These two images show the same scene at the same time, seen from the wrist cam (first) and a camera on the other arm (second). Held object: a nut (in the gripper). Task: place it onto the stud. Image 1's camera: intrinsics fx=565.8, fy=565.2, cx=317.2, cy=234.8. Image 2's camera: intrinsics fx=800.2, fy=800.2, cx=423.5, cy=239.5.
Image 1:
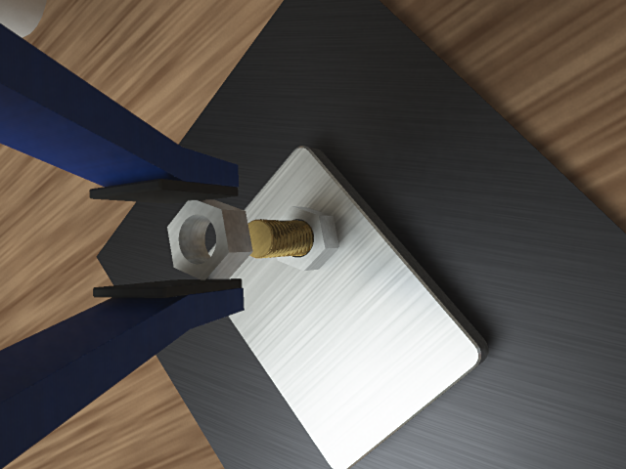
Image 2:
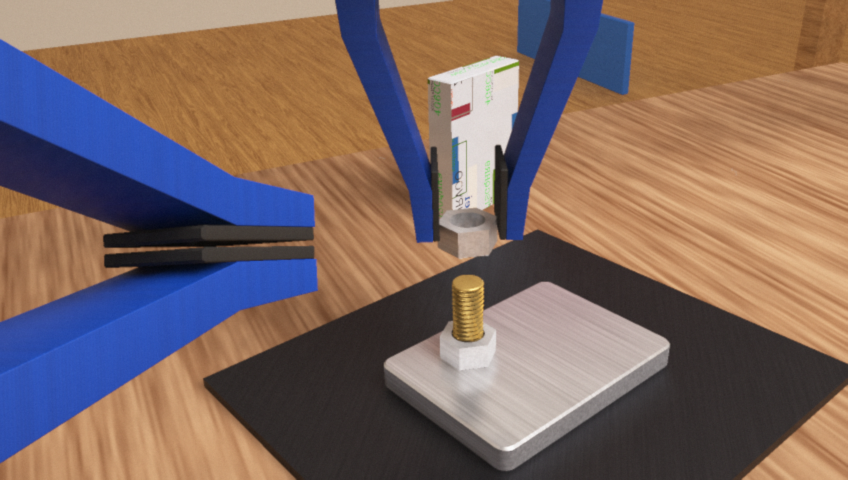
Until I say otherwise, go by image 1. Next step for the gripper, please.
It's lined up and straight, so guide it straight on.
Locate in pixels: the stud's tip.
[256, 238]
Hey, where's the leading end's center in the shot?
[222, 239]
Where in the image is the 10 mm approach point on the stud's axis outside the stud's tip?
[235, 239]
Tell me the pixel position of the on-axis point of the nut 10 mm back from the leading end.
[197, 239]
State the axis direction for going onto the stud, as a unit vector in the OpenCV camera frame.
[0.51, 0.00, 0.86]
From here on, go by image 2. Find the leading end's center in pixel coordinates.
[467, 245]
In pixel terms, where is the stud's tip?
[467, 281]
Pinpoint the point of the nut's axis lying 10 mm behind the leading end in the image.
[467, 220]
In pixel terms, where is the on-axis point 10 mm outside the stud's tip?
[467, 258]
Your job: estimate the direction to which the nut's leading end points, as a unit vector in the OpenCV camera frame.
[0.03, 0.89, 0.45]
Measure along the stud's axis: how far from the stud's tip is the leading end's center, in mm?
15.4 mm
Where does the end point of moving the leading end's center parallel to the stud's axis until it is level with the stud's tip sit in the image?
[467, 281]
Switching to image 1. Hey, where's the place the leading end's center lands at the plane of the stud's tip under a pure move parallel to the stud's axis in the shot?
[256, 238]
